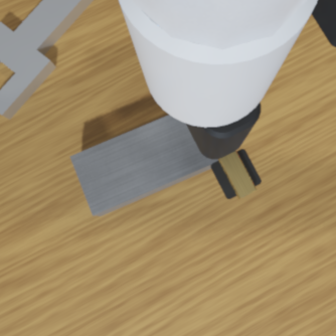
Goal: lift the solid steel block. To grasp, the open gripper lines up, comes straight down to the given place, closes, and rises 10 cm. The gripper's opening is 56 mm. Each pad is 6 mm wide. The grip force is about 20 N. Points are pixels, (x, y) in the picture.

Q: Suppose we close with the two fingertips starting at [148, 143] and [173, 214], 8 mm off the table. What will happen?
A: A finger hits the solid steel block on the way in.
